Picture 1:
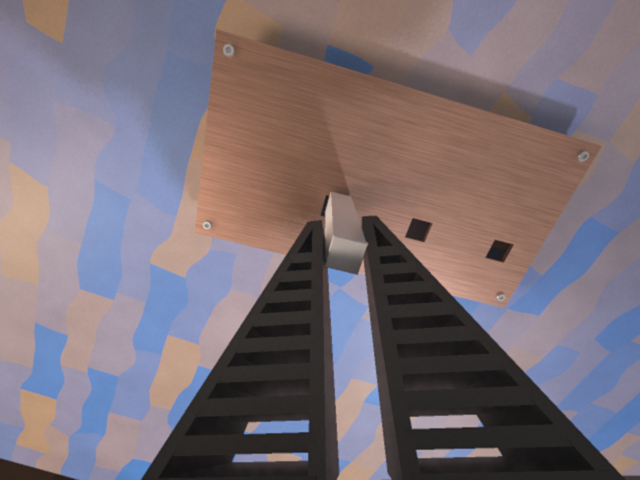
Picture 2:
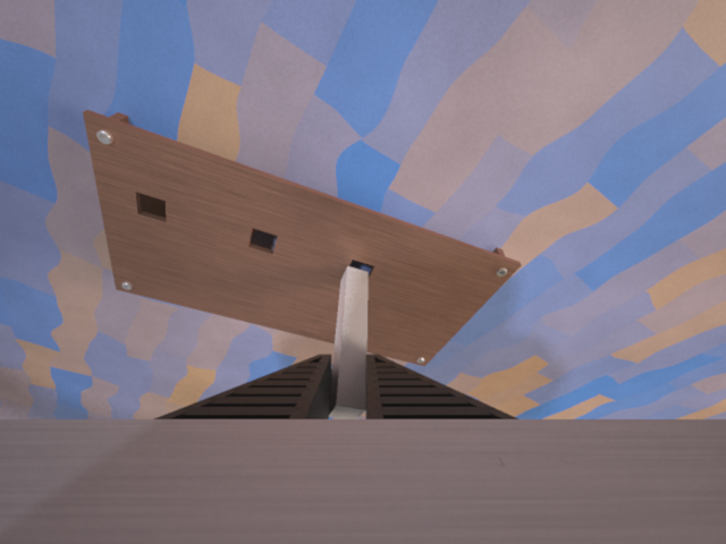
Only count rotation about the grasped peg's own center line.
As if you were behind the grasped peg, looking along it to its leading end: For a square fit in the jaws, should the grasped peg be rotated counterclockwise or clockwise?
Counterclockwise

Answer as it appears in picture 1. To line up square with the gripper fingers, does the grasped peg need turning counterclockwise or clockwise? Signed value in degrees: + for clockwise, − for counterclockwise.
-20.3
